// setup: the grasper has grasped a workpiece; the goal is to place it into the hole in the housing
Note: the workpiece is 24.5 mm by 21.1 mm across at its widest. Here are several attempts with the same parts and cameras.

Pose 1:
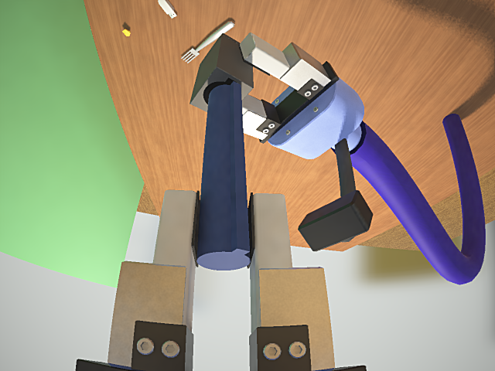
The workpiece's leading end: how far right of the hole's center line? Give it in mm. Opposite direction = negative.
3

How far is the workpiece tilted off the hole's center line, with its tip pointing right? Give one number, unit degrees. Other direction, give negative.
-2

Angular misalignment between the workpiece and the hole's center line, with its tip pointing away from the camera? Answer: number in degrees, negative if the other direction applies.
1
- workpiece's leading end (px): (225, 98)
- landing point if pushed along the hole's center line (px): (225, 96)
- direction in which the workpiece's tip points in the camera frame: [-0.04, -0.80, 0.60]

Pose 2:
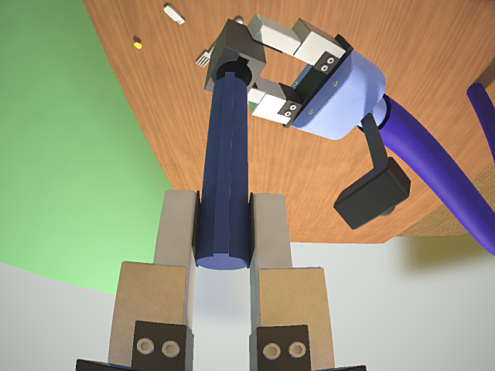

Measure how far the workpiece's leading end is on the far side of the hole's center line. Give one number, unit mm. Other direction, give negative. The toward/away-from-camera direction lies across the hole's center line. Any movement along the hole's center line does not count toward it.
6

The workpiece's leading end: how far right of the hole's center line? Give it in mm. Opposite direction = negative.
-2

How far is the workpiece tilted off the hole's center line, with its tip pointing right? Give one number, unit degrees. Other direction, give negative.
0

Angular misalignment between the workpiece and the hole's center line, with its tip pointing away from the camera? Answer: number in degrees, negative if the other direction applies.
-6
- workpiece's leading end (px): (230, 89)
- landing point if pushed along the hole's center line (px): (230, 84)
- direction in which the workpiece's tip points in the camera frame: [0.00, -0.85, 0.53]

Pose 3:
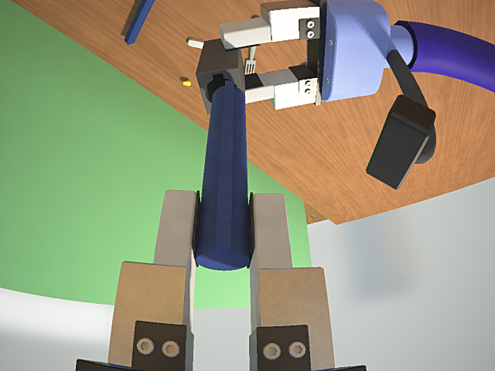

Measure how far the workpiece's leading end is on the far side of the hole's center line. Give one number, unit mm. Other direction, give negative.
-1

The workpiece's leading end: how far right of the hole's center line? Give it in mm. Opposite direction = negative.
5

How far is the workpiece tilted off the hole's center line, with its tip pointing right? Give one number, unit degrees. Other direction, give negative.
0

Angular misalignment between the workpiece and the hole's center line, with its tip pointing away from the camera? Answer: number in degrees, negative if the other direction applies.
0
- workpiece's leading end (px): (228, 99)
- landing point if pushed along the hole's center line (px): (229, 91)
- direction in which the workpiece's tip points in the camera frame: [-0.01, -0.79, 0.61]

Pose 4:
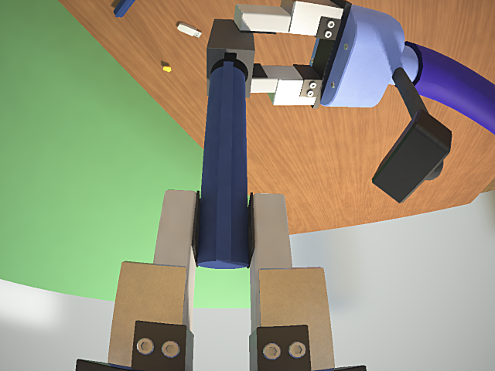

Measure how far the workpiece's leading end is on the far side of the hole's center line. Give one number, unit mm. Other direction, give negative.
2

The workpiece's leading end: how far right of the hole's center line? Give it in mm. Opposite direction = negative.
-1

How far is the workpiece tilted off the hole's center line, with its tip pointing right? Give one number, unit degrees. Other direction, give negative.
-1

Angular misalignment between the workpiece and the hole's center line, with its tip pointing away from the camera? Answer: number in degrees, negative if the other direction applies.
-12
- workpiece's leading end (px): (227, 79)
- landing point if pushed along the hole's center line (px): (227, 76)
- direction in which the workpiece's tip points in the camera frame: [-0.01, -0.90, 0.44]

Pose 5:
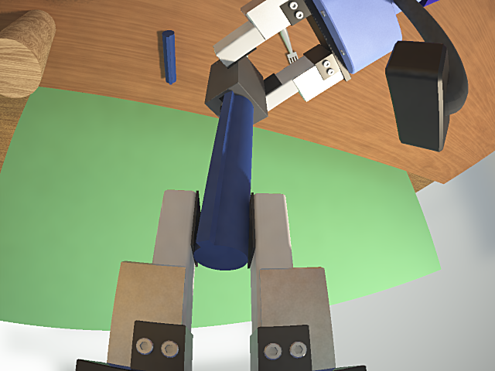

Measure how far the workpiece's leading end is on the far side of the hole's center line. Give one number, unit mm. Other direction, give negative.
-2

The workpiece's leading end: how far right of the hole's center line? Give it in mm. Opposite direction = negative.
0

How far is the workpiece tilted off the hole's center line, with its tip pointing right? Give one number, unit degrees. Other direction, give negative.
3

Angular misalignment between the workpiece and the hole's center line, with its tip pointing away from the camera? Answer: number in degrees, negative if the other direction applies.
5
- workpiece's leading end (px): (237, 109)
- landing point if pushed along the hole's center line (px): (237, 107)
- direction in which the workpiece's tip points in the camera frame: [0.04, -0.73, 0.68]

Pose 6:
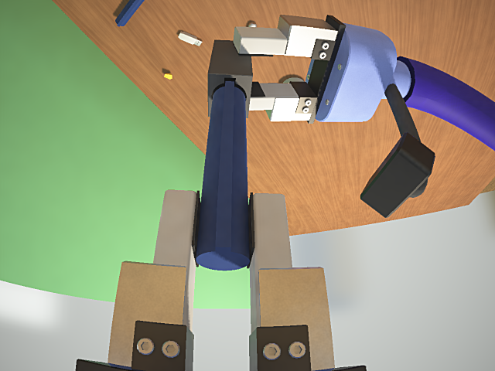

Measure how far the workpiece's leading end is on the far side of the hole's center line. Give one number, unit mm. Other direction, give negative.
0

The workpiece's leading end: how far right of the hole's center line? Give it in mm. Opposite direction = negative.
0

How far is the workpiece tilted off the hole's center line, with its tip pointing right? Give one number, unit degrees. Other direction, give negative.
0

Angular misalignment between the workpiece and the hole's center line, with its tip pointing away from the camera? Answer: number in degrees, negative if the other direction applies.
0
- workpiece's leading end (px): (228, 99)
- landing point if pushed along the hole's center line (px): (229, 97)
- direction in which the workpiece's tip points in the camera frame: [-0.01, -0.79, 0.61]

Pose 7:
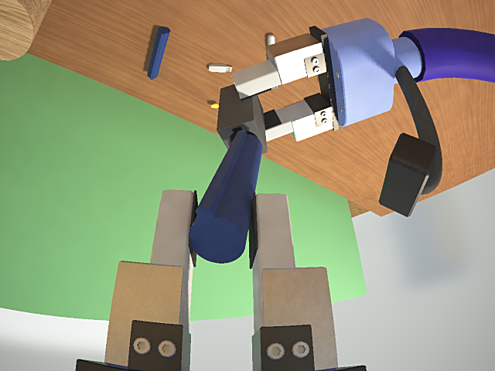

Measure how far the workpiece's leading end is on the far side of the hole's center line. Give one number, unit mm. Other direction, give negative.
-2

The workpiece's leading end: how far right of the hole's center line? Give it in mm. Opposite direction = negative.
3

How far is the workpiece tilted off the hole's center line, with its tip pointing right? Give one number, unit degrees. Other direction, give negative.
7

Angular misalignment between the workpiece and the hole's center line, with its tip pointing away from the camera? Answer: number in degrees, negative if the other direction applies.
27
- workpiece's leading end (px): (247, 148)
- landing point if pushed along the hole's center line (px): (247, 139)
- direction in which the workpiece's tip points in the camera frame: [0.12, -0.43, 0.90]
